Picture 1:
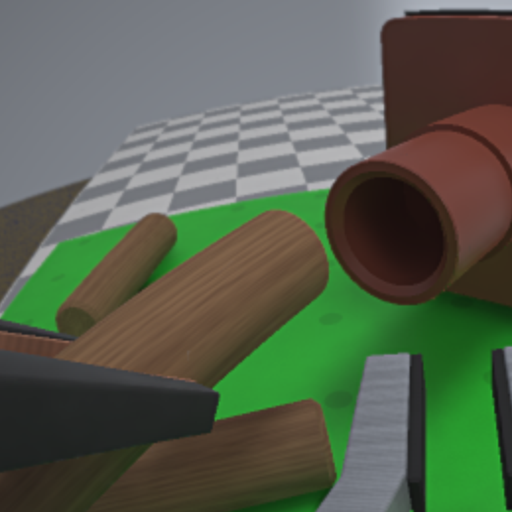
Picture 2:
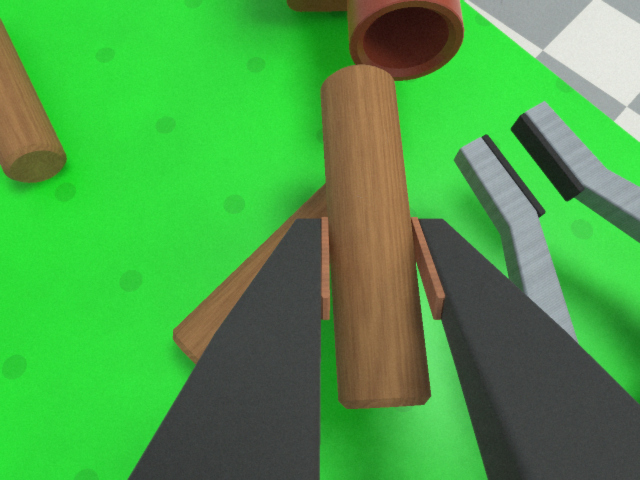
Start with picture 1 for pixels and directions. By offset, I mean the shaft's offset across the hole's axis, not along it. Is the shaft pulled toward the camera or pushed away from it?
pushed
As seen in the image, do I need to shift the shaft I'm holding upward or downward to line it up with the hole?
downward
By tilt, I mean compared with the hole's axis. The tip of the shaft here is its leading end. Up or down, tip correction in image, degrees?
Down 2°
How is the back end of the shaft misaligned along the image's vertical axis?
Tilted down
